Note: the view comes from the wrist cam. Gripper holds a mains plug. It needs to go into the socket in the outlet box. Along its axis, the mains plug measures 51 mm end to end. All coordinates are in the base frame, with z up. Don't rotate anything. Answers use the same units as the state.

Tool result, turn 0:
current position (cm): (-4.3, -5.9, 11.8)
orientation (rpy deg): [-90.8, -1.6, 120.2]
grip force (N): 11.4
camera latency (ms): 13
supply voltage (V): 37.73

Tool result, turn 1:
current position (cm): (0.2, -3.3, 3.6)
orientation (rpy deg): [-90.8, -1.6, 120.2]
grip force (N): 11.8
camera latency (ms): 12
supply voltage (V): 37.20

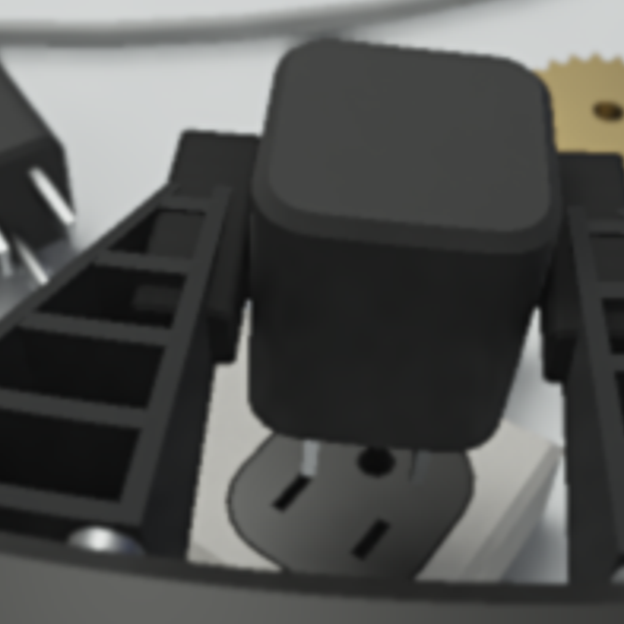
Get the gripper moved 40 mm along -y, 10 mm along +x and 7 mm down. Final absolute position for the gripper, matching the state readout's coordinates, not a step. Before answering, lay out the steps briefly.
Now at (0.2, -3.3, 3.6)
Move by (1.0, -4.0, -0.7)
x: 0.2 + 1.0 = 1.2
y: -3.3 - 4.0 = -7.3
z: 3.6 - 0.7 = 2.9
So: (1.2, -7.3, 2.9)
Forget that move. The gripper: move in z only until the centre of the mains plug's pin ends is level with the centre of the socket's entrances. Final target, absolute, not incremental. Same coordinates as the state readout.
(0.2, -3.3, 1.6)
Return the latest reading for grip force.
11.8 N
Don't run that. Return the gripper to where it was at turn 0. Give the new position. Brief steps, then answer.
Now at (0.2, -3.3, 3.6)
Move by (-4.5, -2.6, 8.2)
x: 0.2 - 4.5 = -4.3
y: -3.3 - 2.6 = -5.9
z: 3.6 + 8.2 = 11.8
So: (-4.3, -5.9, 11.8)
